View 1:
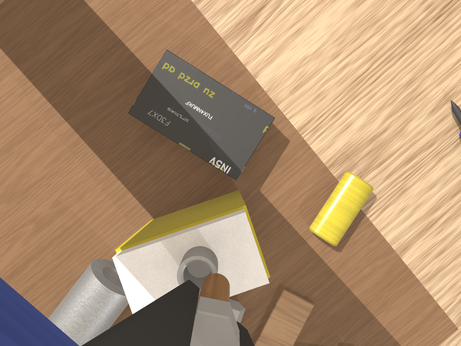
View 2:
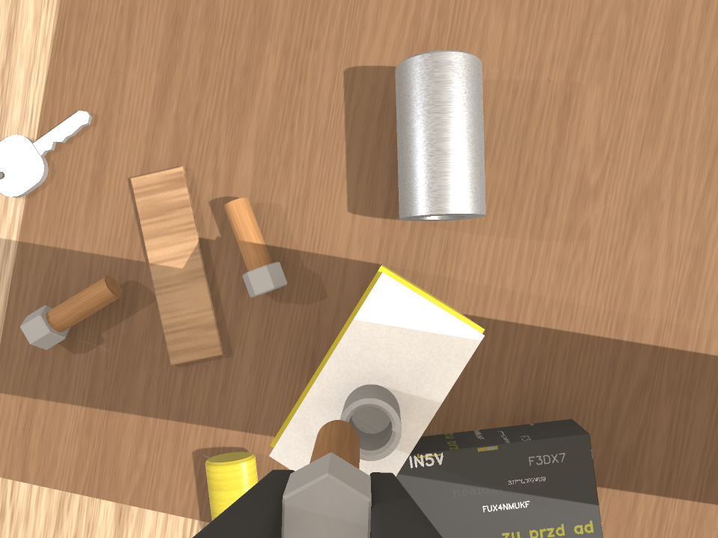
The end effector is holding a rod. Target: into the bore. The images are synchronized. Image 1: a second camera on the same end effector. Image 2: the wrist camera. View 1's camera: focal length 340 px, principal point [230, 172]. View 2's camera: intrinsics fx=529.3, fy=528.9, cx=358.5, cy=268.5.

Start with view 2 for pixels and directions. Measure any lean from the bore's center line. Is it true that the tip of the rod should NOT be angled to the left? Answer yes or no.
yes
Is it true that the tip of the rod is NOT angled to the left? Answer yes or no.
no
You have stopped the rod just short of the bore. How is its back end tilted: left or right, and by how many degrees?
Right, 2°
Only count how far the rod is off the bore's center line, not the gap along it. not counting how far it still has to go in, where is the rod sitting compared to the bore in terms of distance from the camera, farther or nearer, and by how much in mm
farther, 4 mm
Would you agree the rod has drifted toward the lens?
No
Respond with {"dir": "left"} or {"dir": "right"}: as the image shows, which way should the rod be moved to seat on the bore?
{"dir": "right"}
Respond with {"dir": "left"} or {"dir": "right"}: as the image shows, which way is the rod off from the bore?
{"dir": "left"}
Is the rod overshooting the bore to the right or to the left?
left
